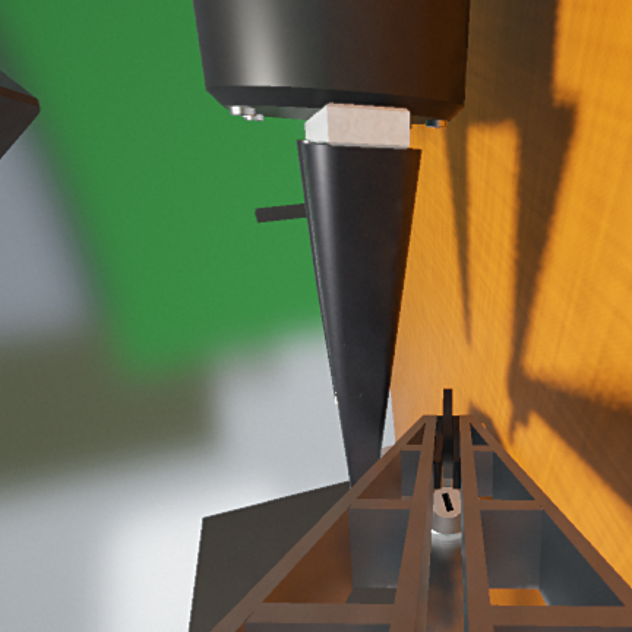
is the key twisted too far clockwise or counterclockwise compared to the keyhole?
clockwise
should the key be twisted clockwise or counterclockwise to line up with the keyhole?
counterclockwise
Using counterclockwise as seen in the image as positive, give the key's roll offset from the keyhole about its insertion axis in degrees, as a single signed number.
-18
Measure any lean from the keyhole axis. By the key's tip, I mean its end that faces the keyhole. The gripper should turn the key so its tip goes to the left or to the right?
So the tip goes to the left.
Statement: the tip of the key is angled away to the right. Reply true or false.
true
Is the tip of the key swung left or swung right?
It's swung right.
